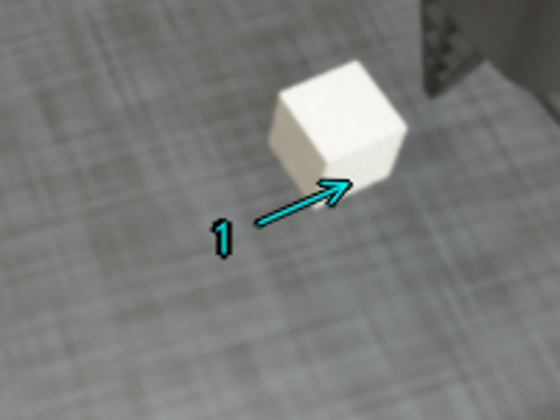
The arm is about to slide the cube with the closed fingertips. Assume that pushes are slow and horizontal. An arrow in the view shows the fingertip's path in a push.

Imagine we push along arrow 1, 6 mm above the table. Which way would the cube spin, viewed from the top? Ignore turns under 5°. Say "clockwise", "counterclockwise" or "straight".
counterclockwise
